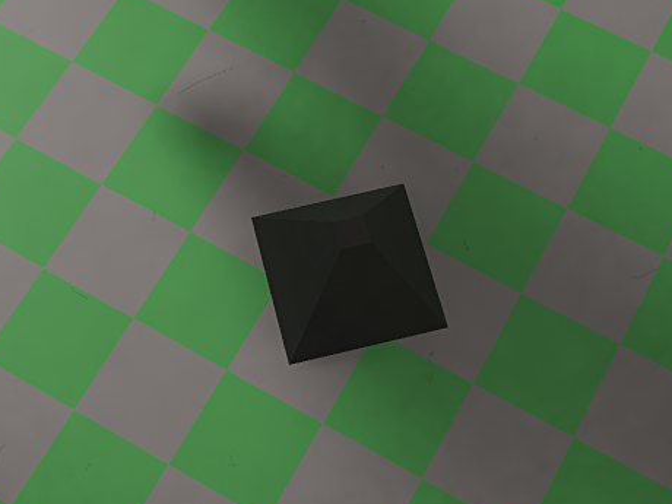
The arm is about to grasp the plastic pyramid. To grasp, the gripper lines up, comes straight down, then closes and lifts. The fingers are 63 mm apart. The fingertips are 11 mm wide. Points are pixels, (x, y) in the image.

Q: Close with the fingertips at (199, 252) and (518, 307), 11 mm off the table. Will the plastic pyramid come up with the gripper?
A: No.
